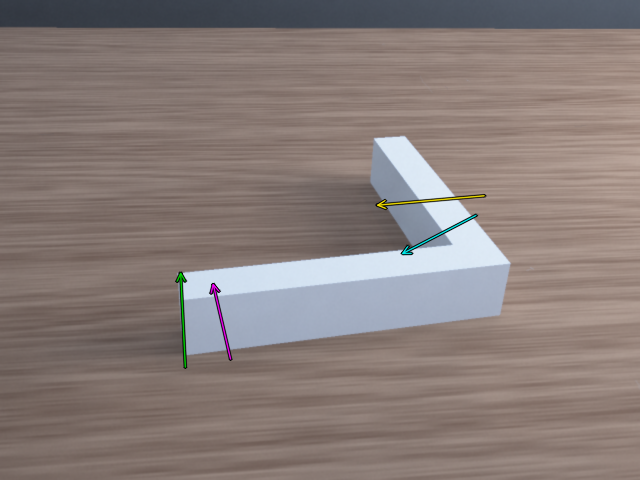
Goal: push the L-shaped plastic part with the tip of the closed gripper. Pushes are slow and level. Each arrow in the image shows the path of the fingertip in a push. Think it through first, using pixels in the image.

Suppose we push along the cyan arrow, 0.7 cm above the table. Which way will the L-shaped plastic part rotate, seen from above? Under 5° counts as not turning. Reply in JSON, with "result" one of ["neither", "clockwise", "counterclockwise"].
Center of mass: (384, 251)
Path: (476, 215) to (402, 253)
The line of the push goes through the center of mass.
That leaves almost no lever to turn it.
Answer: {"result": "neither"}
